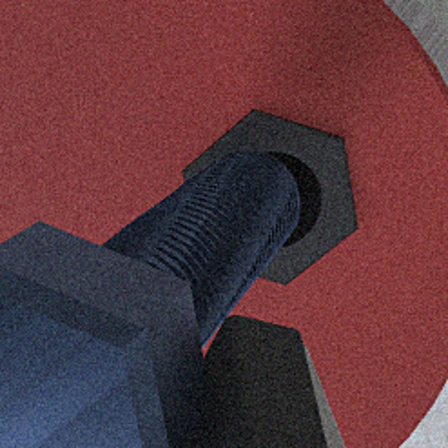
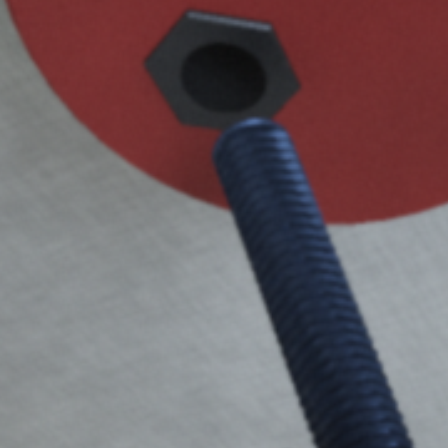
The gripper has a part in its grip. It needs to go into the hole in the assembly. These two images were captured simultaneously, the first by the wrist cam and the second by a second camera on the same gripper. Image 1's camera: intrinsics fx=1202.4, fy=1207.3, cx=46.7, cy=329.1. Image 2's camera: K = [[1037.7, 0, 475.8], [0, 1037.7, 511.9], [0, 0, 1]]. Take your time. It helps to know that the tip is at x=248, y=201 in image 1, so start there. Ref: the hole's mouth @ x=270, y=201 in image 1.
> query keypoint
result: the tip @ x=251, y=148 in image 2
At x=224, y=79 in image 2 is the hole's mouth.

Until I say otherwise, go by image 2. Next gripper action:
Swing the part's tail end 14° left, pivoting on its tip. Move the part 3.5 mm left and 2.6 mm toward the camera. Then slide it straight in.
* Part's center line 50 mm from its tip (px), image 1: x=112, y=335
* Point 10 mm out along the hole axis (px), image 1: x=274, y=226
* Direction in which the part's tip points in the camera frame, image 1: [0.35, -0.29, 0.89]
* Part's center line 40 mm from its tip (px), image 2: x=337, y=374
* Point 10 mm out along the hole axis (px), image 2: x=225, y=128
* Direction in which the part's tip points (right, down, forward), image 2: [-0.36, -0.86, 0.37]
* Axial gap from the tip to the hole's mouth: 10.9 mm
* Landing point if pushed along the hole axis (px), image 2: x=249, y=95
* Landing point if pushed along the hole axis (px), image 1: x=246, y=175
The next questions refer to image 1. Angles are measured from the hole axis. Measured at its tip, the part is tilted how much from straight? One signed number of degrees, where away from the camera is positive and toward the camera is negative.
+7°
